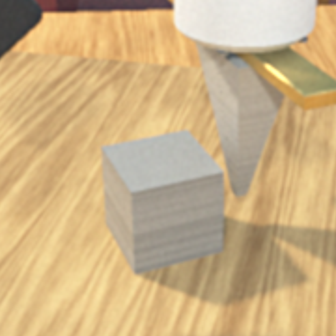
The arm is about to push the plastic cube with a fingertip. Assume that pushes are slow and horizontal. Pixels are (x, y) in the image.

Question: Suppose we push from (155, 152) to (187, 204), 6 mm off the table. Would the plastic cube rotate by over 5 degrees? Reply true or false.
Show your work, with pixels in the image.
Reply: In the image, it goes mostly down.
The center of mass is at (161, 199). Projected to the push's height, it's at (162, 226).
The push's line passes right of the center of mass.
Pushing down, right of the center of mass, turns it clockwise.
Answer: true
